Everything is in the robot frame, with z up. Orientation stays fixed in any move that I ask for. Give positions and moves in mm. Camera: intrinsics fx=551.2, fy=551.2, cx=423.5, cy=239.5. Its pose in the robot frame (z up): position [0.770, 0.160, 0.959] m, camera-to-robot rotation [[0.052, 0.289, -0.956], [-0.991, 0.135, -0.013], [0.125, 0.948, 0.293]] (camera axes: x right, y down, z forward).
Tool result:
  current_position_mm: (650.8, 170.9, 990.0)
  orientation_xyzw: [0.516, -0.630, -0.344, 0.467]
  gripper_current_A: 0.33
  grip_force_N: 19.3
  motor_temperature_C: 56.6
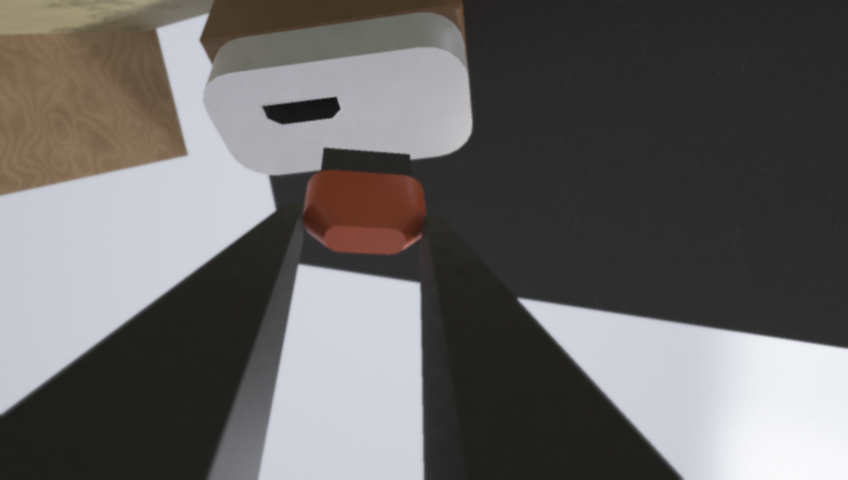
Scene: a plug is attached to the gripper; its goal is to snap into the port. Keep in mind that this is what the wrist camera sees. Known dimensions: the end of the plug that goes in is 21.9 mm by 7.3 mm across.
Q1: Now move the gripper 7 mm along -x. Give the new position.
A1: (643.8, 170.9, 990.0)
